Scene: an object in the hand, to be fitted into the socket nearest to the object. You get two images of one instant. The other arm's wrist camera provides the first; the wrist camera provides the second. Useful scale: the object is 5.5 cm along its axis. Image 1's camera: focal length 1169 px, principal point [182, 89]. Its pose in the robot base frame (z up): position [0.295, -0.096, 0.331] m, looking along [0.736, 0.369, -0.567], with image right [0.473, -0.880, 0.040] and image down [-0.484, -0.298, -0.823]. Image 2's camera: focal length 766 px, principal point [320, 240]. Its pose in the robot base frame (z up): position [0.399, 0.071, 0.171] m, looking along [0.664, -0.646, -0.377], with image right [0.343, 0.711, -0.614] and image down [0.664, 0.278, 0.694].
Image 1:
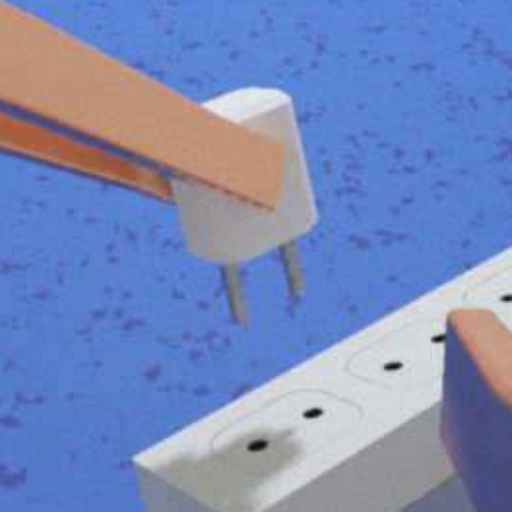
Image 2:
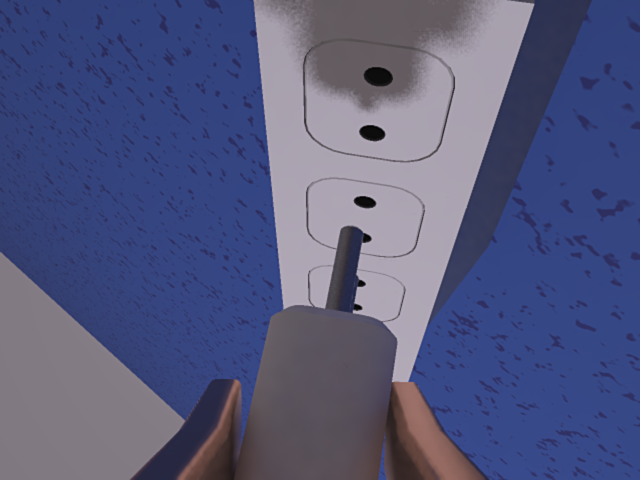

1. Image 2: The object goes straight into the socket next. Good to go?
No. Shift the object 0.5 mm left and 4.3 mm closer to the camera. Then push it straight in.
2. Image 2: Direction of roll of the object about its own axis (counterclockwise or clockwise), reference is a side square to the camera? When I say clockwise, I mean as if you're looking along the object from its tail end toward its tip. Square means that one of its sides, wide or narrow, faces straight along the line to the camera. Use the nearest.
Counterclockwise
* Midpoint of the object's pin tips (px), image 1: [270, 306]
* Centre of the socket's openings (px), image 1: [285, 429]
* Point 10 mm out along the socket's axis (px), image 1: [277, 395]
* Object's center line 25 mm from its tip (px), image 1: [248, 217]
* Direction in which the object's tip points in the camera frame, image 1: [0.23, 0.95, 0.20]
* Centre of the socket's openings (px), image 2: [375, 106]
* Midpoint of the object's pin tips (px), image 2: [350, 253]
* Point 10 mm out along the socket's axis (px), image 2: [368, 144]
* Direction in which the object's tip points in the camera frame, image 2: [0.18, -0.87, 0.47]
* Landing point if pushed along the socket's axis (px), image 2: [375, 119]
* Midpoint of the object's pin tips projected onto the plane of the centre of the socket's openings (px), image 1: [297, 421]
